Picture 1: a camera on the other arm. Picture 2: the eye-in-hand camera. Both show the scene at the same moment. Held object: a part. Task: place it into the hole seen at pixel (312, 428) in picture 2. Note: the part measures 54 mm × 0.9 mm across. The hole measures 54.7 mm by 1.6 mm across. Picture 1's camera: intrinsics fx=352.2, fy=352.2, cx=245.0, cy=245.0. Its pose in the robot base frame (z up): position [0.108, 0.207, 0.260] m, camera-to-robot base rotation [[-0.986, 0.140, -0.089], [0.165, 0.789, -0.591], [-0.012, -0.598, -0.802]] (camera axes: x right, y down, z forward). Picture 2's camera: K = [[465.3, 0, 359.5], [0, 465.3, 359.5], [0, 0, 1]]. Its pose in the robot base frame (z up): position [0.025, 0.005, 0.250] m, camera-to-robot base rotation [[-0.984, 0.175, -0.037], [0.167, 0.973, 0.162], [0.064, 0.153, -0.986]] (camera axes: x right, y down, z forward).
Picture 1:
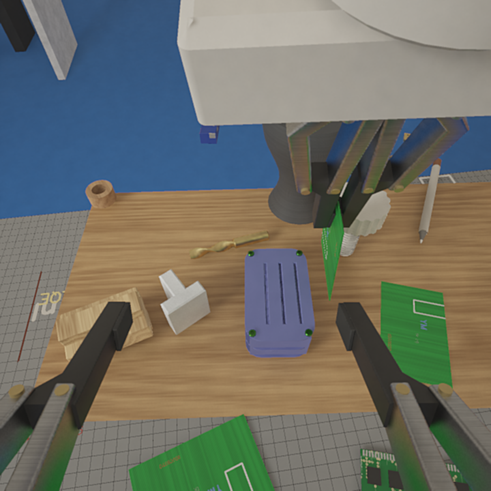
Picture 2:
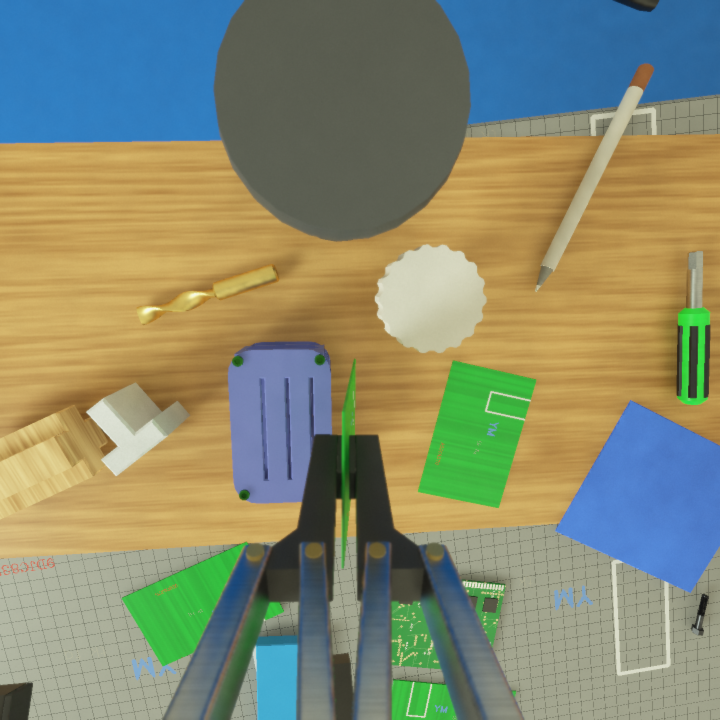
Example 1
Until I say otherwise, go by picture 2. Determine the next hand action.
Swing the part's tail end 5° right and 2° towards the camera, pivoting on its leading end. Move the part 22 mm left and 12 mm away from the camera. Then guide it straight in.
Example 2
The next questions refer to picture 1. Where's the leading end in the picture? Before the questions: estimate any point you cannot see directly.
(325, 269)
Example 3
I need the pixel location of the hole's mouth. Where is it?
(297, 291)
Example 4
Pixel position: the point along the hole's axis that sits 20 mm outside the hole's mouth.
(300, 278)
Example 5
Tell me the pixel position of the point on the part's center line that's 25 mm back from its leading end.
(328, 252)
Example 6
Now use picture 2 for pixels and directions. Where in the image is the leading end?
(354, 411)
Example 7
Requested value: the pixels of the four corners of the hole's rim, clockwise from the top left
(309, 379), (312, 379), (315, 476), (312, 476)
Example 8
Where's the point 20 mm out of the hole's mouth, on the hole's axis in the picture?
(310, 441)
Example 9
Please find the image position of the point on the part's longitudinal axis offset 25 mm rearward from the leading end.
(351, 428)
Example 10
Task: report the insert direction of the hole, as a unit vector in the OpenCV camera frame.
[-0.06, -0.15, 0.99]
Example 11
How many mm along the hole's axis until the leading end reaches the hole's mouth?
12 mm
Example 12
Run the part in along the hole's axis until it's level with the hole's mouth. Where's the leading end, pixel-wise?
(353, 405)
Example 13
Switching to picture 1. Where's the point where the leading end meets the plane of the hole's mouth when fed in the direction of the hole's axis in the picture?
(322, 277)
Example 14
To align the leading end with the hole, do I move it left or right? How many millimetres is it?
16 mm left
